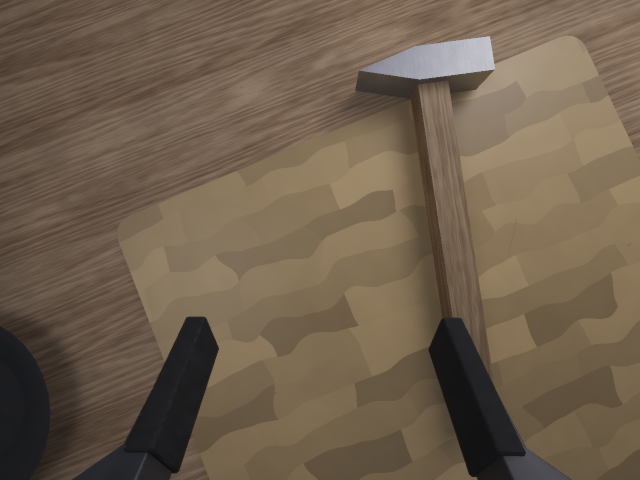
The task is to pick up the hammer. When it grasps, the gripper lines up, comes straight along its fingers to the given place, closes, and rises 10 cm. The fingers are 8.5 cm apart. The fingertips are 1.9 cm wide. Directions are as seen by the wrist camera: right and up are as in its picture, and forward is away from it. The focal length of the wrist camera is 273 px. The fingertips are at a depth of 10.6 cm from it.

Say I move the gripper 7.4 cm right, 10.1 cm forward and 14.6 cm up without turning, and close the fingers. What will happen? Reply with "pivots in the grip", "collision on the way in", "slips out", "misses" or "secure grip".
secure grip

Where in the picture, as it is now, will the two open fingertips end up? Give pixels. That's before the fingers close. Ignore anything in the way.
(362, 95) and (475, 94)

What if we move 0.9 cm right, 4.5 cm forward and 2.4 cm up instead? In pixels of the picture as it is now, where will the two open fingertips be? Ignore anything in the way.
(262, 262) and (416, 262)

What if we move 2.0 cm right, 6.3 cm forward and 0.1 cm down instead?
(286, 300) and (424, 300)

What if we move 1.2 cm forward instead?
(224, 323) and (422, 324)

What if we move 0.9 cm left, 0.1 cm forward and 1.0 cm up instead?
(191, 307) and (409, 308)

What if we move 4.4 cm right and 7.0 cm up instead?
(327, 153) and (549, 152)

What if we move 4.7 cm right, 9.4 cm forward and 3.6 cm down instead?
(328, 338) and (444, 338)

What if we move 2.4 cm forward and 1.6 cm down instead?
(233, 348) and (412, 349)
